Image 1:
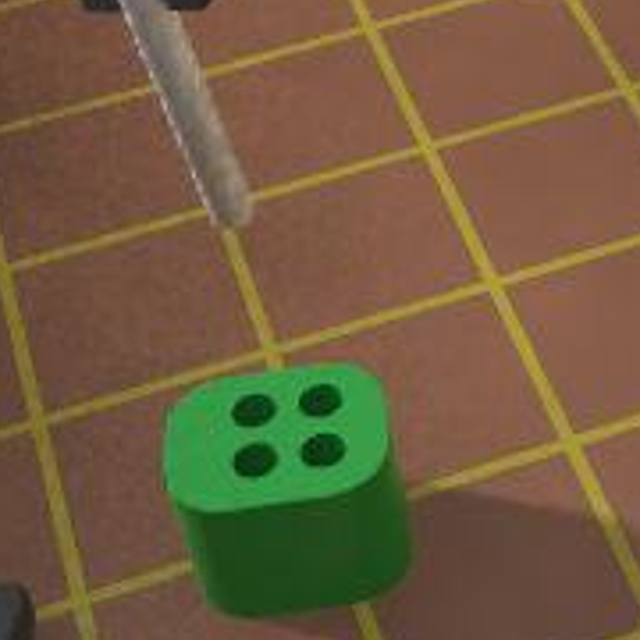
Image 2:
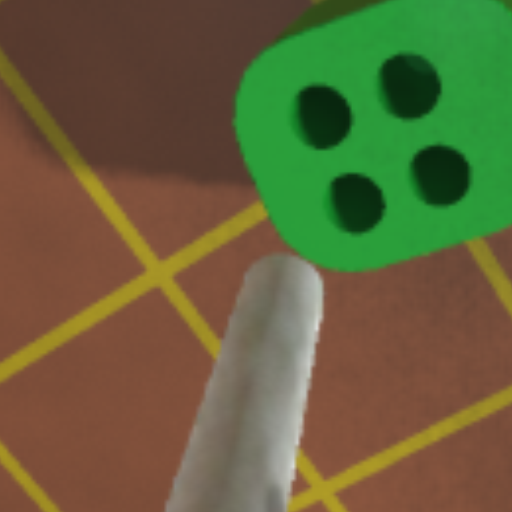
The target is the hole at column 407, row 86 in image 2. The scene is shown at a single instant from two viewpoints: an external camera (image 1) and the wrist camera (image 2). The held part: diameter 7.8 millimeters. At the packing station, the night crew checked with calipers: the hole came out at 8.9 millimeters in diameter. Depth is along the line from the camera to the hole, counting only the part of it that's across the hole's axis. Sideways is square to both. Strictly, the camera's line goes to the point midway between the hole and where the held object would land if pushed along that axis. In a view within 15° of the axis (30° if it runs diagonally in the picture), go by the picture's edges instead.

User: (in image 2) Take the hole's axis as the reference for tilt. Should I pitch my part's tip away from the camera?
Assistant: No.
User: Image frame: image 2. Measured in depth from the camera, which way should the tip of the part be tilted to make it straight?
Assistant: Toward the camera
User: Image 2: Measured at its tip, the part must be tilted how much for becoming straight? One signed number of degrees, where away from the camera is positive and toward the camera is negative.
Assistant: -3.5°
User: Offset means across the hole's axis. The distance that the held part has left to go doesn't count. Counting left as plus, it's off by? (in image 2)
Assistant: 2 mm
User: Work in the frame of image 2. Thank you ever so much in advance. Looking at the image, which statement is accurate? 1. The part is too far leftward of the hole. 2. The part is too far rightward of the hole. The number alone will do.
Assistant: 1
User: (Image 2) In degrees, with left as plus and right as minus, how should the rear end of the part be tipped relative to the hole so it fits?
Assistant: +5.4°
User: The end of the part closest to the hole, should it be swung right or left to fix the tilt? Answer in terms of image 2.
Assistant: It should be swung right.
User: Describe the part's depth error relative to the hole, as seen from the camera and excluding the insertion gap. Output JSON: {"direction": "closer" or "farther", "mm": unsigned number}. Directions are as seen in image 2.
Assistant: {"direction": "farther", "mm": 8}
